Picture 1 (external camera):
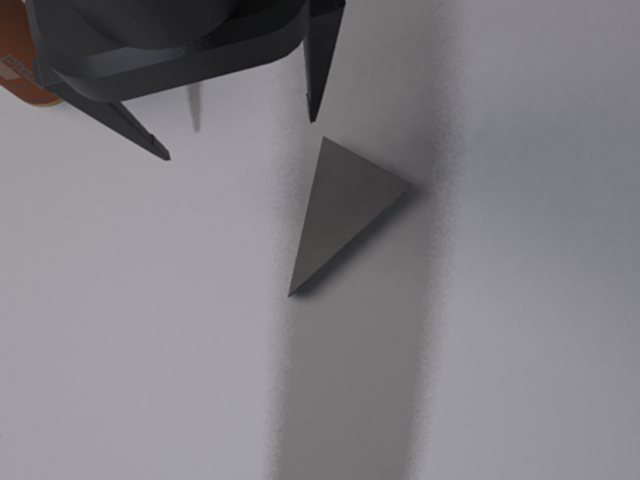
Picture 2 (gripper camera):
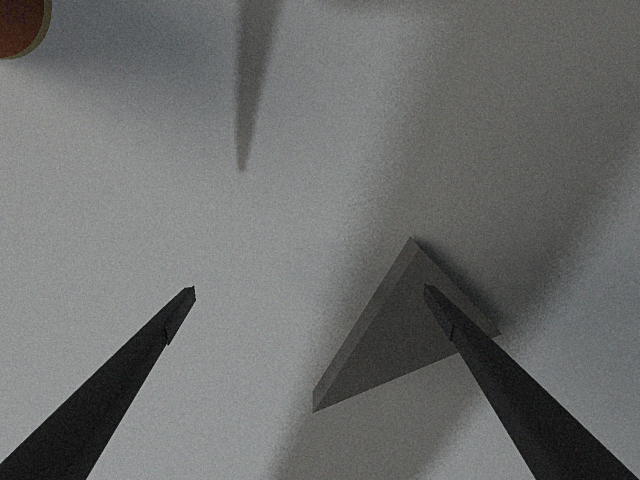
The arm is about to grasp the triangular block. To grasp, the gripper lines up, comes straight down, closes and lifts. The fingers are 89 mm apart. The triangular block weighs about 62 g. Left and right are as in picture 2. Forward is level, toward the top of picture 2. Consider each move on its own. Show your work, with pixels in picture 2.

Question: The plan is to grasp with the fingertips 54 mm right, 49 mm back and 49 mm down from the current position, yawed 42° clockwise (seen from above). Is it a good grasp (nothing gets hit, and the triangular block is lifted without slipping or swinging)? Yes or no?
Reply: Open fingertips: (349, 281) and (457, 370)
Their height above the table: 9 mm
Way in: clear.
The fingers overlap it by 9 mm from their tips.
Width at the pads: 49 mm
Once gripped, the pads press on it about 20° from head-on.
Weight: about 62 g
Center of mass: (404, 327), 1 mm horizontally from the middle of where it's gripped
The pads can hold that.
Answer: Yes

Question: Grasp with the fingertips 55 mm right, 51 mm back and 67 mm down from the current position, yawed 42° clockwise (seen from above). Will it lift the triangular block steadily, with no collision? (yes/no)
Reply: Open fingertips: (348, 269) and (448, 353)
Their height above the table: -9 mm
Way in: a finger hits the table at (353, 272).
Answer: no

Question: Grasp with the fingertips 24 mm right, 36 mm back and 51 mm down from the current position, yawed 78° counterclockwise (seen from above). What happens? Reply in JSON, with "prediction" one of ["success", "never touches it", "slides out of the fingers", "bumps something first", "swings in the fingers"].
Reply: Open fingertips: (335, 371) and (373, 231)
Their height above the table: 7 mm
Way in: a finger hits the triangular block at (331, 382).
Answer: {"prediction": "bumps something first"}

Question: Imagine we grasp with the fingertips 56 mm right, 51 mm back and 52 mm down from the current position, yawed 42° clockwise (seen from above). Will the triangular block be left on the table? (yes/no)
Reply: Open fingertips: (352, 281) and (458, 370)
Their height above the table: 6 mm
Way in: clear.
The fingers overlap it by 11 mm from their tips.
Width at the pads: 49 mm
Once gripped, the pads press on it about 20° from head-on.
Weight: about 62 g
Center of mass: (404, 327), 2 mm horizontally from the middle of where it's gripped
The pads can hold that.
Answer: no

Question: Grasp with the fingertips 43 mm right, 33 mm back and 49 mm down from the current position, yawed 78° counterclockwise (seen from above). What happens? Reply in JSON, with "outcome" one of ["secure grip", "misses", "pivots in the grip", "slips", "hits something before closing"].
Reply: Open fingertips: (369, 369) and (413, 227)
Their height above the table: 9 mm
Way in: a finger hits the triangular block at (376, 380).
Answer: {"outcome": "hits something before closing"}
